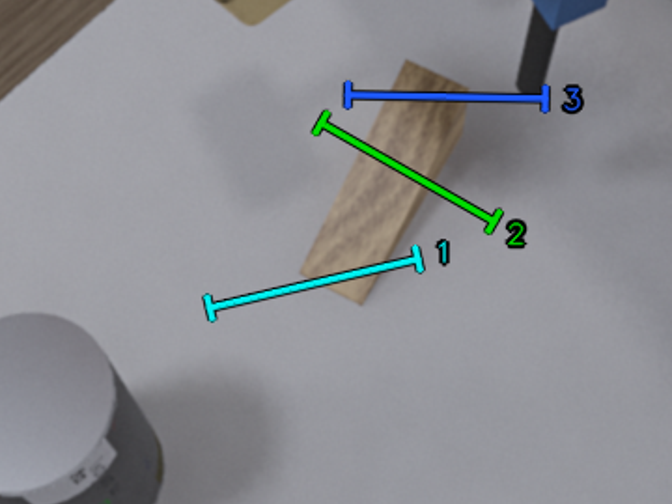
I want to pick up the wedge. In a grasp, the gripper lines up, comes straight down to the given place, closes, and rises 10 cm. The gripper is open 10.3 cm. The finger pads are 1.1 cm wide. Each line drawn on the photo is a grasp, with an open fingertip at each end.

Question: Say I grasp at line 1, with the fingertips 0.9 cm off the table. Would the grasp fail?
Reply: Yes.
